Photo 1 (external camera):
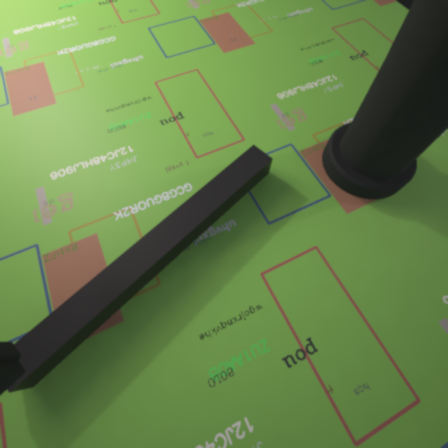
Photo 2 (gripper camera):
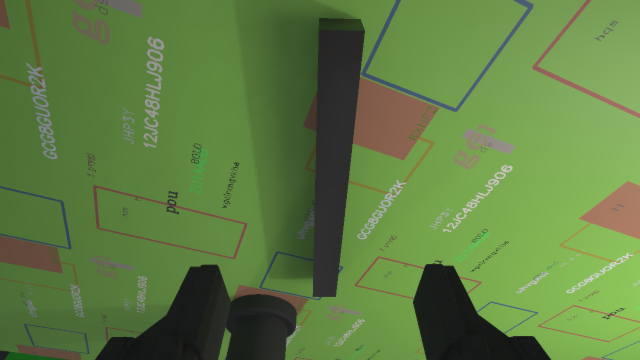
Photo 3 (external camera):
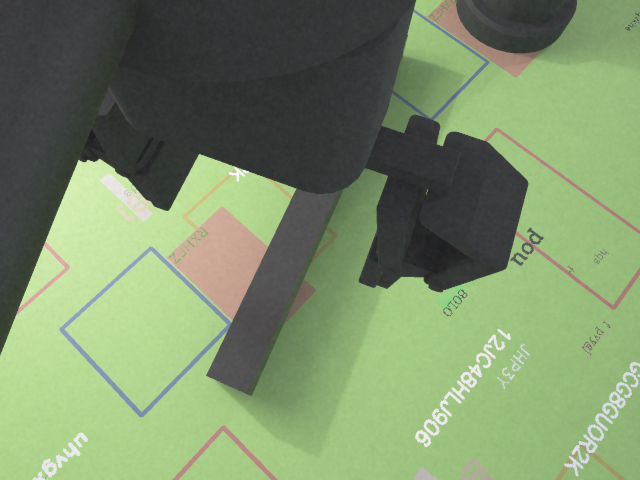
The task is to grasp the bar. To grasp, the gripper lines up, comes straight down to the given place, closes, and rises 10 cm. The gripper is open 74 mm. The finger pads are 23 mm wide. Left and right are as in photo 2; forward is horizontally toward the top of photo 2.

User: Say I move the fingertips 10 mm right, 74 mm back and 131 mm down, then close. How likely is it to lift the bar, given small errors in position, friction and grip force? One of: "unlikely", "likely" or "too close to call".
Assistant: likely

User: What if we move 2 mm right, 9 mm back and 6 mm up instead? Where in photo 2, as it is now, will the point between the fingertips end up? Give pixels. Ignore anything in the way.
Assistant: [328, 312]

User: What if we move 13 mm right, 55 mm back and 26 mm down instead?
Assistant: [343, 298]

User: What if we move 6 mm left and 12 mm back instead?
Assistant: [306, 300]

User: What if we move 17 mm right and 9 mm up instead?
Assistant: [367, 306]

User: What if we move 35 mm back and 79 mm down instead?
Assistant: [321, 205]

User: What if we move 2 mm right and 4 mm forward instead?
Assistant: [328, 278]

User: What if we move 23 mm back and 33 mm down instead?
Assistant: [321, 252]
